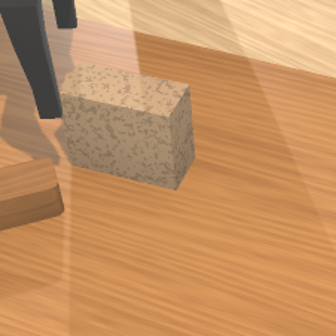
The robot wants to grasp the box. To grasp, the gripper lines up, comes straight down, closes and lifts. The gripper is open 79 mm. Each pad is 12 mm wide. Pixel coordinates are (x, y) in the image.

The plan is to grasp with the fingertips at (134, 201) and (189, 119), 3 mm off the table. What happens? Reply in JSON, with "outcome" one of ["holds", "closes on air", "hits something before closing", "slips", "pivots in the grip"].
{"outcome": "holds"}
